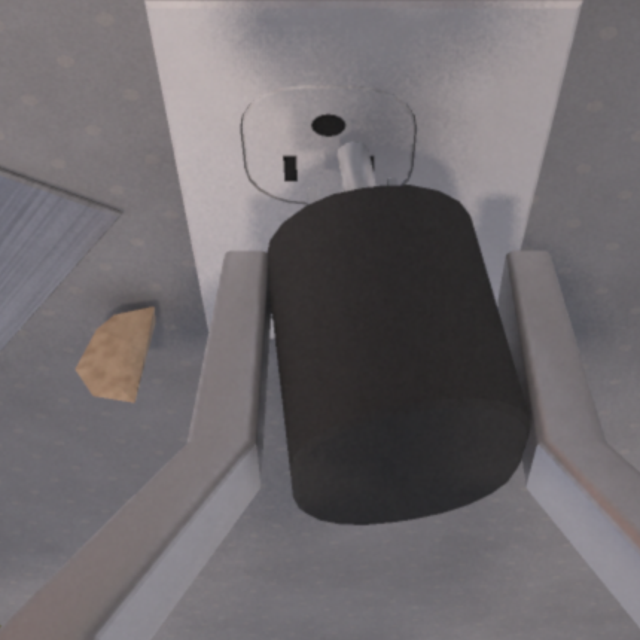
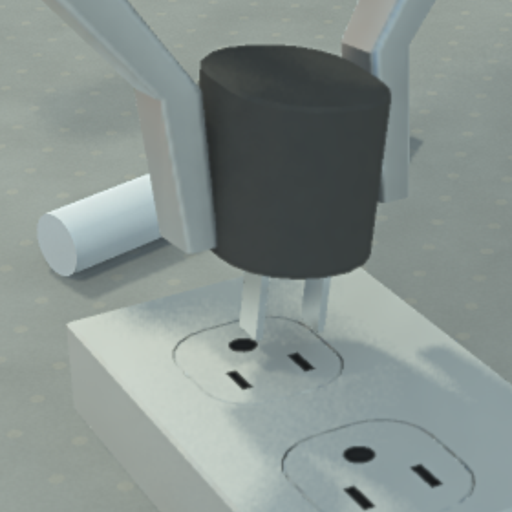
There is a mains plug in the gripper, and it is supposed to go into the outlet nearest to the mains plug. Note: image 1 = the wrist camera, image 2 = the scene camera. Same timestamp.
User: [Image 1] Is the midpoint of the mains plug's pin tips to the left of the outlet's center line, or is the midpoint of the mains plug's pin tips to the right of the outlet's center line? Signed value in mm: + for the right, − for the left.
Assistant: +4

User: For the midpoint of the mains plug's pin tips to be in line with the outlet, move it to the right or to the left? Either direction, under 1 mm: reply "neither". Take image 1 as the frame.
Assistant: Left

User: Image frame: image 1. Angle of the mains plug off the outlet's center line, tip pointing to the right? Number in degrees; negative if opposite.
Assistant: -8

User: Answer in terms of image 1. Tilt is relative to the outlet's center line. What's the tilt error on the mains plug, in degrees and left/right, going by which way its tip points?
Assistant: 8° left

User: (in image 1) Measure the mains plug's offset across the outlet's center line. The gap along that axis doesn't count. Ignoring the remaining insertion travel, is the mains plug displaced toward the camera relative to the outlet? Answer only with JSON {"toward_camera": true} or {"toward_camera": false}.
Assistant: {"toward_camera": true}

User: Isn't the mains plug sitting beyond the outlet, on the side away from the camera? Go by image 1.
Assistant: No
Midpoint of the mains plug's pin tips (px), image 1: (351, 173)
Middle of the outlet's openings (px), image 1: (328, 149)
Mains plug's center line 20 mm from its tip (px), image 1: (373, 284)
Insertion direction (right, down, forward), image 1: [0.00, -0.73, 0.68]
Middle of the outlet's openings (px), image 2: (257, 358)
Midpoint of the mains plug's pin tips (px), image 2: (268, 318)
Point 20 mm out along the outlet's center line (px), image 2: (253, 261)
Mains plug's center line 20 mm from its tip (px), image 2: (279, 217)
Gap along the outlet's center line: 6 mm
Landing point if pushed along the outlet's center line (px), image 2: (269, 348)
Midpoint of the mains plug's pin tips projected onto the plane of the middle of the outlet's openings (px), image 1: (351, 141)

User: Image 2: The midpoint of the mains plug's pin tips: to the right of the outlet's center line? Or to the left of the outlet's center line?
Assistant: Right
